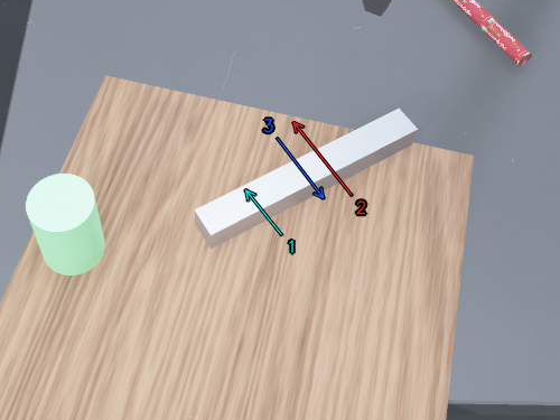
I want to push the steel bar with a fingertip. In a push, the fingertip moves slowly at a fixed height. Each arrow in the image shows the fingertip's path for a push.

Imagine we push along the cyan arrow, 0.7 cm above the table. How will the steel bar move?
It slides, and turns clockwise by about 20° (seen from above).
